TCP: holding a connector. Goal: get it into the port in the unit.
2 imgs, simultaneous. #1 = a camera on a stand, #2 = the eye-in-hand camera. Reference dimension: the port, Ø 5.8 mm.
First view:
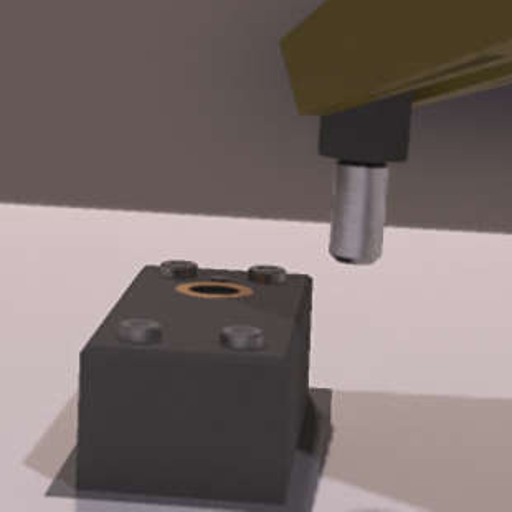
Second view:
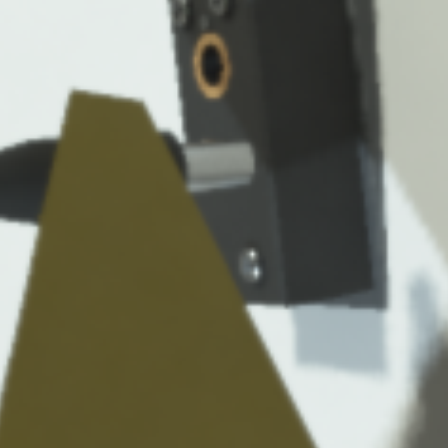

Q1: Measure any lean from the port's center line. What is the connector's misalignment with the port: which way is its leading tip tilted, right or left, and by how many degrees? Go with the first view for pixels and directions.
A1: Left, 2 degrees
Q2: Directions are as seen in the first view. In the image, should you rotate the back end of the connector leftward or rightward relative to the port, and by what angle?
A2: Leftward, 2°
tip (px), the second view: (246, 161)
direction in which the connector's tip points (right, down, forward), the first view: [-0.06, 0.99, 0.09]
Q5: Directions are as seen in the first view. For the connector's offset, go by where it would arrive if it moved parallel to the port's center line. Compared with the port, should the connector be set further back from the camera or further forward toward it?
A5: Further back
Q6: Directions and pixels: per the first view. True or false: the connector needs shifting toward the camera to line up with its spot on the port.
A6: False
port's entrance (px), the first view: (214, 290)
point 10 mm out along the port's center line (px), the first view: (217, 201)
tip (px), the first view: (354, 261)
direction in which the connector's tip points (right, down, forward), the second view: [0.88, -0.01, 0.47]
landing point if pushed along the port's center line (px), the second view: (291, 155)
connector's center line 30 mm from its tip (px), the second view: (10, 184)
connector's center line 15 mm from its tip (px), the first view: (365, 118)
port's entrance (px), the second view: (211, 65)
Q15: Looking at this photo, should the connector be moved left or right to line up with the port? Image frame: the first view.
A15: It should be moved left.
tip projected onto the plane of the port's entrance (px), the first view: (351, 322)
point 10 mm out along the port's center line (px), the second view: (144, 71)
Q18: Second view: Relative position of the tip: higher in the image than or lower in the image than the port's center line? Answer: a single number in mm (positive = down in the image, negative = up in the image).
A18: +12.3
